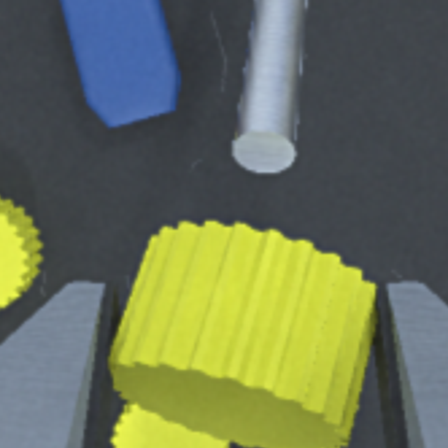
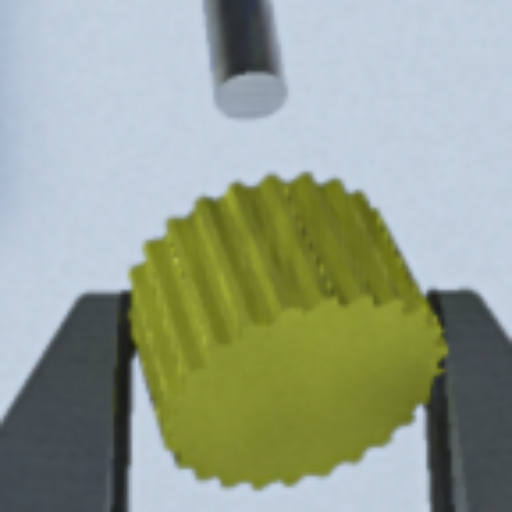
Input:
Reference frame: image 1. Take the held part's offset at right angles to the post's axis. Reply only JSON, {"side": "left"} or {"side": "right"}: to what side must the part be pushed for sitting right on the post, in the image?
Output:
{"side": "left"}
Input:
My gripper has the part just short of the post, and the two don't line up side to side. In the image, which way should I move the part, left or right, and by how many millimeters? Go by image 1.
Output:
Left, 1.5 mm
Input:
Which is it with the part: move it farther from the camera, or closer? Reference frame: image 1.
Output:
Move it farther from the camera, 1.4 mm.
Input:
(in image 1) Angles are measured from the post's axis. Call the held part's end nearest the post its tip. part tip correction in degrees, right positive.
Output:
-9
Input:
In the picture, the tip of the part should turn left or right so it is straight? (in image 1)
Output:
left
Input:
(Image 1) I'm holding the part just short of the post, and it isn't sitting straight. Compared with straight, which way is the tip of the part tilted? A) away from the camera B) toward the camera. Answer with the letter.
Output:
B
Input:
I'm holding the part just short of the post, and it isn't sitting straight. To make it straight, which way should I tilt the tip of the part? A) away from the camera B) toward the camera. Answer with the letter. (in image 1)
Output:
A
